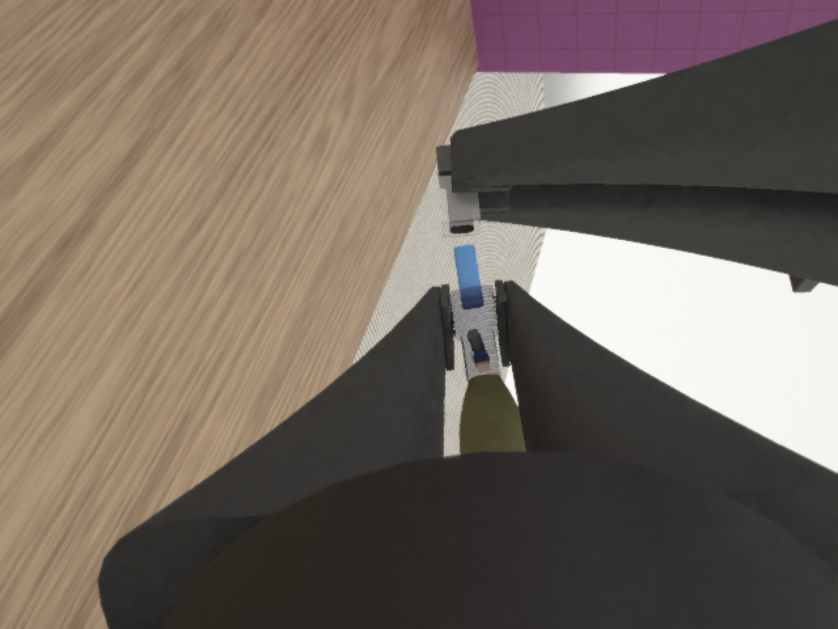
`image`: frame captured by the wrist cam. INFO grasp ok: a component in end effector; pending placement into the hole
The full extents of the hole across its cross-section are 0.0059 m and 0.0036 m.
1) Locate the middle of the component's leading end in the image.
(464, 248)
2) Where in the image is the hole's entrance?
(461, 229)
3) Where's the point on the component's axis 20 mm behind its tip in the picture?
(475, 323)
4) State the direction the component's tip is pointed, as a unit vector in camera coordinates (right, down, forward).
[-0.10, -0.90, 0.43]
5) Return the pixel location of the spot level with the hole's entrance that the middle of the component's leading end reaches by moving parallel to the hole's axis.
(462, 233)
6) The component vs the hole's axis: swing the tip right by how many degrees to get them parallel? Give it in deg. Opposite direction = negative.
3
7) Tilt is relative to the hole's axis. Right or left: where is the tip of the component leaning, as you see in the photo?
left
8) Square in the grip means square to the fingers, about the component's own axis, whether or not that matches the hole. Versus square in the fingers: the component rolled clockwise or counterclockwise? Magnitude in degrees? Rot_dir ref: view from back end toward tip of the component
Can't tell exactly from this view: probably between 12° clockwise and 16° counterclockwise. I'd look again from closer, or from another side.
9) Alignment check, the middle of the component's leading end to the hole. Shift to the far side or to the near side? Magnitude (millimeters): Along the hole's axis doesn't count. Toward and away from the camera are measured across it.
Near side, 2.0 mm
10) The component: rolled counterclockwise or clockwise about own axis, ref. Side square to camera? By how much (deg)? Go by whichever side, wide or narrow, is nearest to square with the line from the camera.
Hard to tell from this view: somewhere between 14° clockwise and 13° counterclockwise. A closer look or another angle would help.
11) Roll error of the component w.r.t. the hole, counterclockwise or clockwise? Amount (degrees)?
Can't tell exactly from this view: probably between 0° and 28° counterclockwise. I'd look again from closer, or from another side.
